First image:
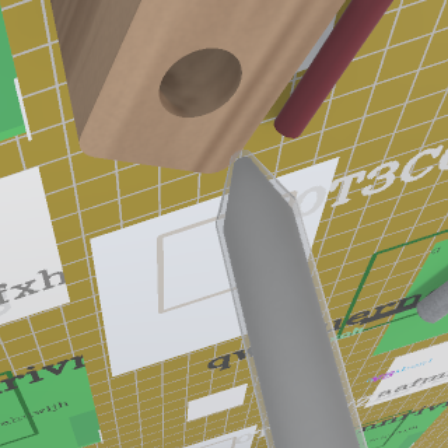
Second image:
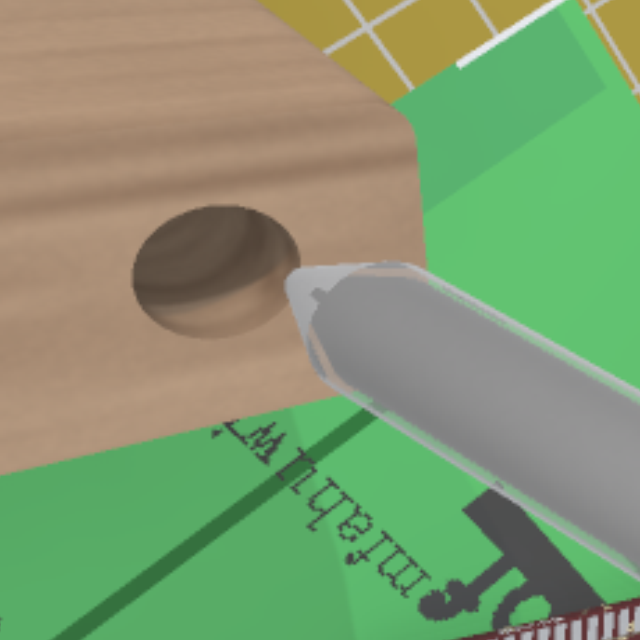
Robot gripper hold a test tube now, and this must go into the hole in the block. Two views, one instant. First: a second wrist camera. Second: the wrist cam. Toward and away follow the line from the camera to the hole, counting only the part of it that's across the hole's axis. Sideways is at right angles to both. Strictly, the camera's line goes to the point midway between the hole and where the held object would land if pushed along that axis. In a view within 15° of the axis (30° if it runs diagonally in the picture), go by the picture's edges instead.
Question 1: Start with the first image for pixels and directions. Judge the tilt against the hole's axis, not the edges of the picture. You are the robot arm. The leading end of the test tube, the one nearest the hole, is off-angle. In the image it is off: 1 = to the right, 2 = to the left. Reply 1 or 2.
1

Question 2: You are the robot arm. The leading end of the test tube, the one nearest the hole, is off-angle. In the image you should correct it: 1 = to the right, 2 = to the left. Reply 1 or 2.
2

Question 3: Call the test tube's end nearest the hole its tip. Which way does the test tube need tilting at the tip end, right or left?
Left

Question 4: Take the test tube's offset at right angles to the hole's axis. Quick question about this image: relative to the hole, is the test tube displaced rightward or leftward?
It's displaced rightward.

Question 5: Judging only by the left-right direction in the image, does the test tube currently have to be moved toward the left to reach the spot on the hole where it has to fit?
Yes

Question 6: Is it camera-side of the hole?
No.

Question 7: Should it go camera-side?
Yes.

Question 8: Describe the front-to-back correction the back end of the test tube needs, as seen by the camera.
Leaning toward the camera

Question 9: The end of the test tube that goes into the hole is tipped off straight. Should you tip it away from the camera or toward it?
away

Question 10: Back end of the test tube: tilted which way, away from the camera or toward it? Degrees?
Away from the camera, 8°
